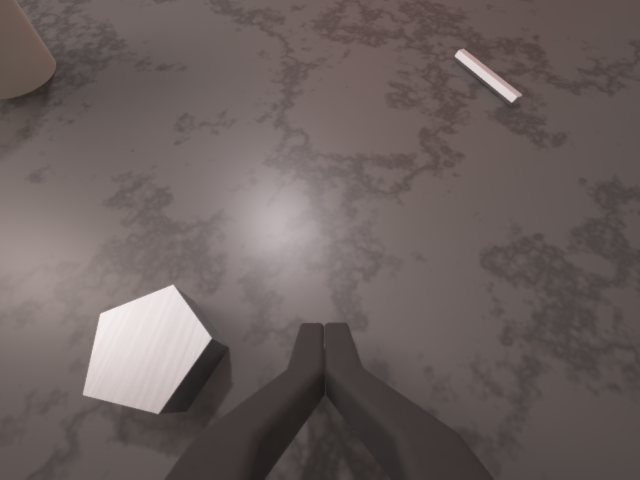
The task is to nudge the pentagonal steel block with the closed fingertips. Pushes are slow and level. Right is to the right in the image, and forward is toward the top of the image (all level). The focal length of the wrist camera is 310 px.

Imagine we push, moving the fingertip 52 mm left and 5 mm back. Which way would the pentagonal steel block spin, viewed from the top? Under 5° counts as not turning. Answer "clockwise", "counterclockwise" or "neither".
neither
